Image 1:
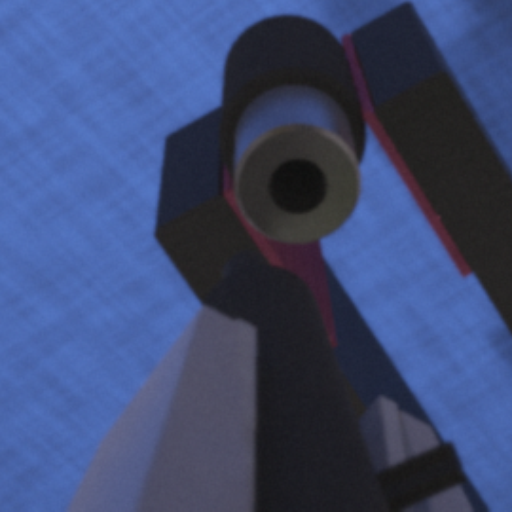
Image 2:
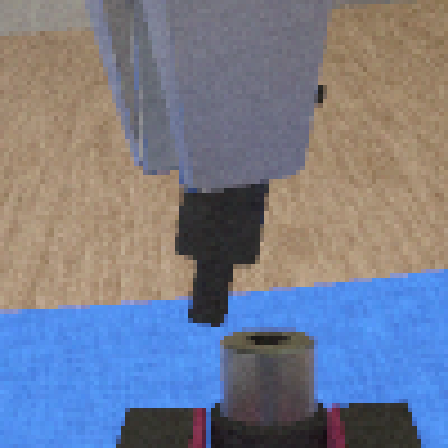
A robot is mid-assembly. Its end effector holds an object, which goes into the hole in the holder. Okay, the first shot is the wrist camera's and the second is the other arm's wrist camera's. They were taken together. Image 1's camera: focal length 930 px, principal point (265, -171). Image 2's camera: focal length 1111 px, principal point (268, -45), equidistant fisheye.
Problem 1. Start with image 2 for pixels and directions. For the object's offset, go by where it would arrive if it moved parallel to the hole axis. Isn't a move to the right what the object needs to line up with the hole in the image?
Yes
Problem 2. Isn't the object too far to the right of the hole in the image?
No
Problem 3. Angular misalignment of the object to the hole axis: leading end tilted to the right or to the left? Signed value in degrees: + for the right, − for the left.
-8
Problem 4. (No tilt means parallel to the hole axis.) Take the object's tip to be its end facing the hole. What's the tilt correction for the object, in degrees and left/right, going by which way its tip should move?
8° right
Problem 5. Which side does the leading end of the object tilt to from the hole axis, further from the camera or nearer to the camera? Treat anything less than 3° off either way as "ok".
ok
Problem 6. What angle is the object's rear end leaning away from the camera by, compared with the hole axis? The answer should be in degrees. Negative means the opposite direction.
1
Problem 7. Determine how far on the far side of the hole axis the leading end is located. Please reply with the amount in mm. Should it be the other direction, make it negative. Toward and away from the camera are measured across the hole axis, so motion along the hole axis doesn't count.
-2.8
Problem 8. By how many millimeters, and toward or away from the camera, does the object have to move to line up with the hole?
2.8 mm away from the camera.
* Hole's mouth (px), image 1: (298, 186)
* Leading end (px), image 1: (247, 274)
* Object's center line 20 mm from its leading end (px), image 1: (286, 448)
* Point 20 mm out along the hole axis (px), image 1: (315, 353)
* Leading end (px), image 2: (206, 321)
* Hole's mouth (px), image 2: (268, 339)
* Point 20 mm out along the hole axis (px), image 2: (267, 160)
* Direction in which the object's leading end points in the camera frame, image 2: [-0.14, 0.99, -0.10]
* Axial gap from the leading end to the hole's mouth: 2.8 mm
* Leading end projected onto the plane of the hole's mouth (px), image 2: (207, 346)
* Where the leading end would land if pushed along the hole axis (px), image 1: (247, 253)
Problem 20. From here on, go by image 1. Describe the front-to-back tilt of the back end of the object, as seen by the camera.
Leaning toward the camera
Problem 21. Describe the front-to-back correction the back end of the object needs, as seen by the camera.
Leaning away from the camera
